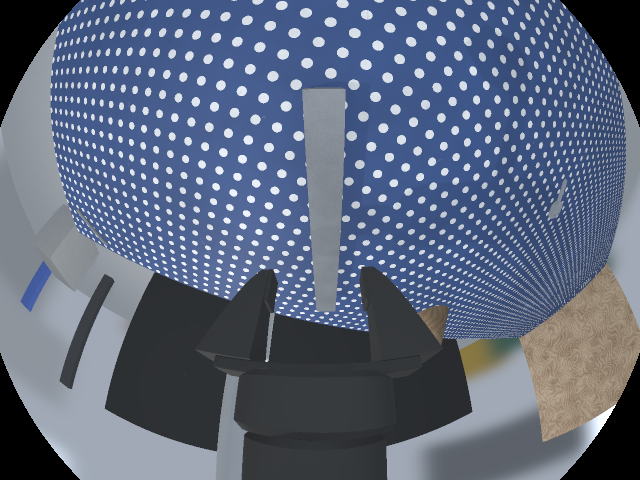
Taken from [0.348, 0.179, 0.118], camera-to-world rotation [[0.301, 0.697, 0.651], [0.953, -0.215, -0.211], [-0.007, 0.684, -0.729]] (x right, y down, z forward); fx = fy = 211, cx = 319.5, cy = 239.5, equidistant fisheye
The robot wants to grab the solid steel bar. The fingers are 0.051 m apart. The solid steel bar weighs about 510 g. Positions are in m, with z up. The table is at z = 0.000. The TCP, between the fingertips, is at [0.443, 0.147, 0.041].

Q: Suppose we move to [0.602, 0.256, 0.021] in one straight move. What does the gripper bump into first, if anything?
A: Nothing

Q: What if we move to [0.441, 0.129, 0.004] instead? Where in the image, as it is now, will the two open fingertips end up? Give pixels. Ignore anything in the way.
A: [261, 238] and [329, 236]

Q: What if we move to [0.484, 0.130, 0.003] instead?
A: [285, 271] and [343, 270]

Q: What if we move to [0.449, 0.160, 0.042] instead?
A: [299, 279] and [382, 276]

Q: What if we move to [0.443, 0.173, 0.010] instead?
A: [316, 232] and [390, 230]

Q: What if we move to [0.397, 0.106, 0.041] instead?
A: [181, 238] and [261, 234]

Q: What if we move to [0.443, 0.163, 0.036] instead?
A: [301, 264] and [385, 261]

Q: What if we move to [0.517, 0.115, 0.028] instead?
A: [283, 314] and [337, 314]

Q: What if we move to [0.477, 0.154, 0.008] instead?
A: [307, 265] and [369, 263]
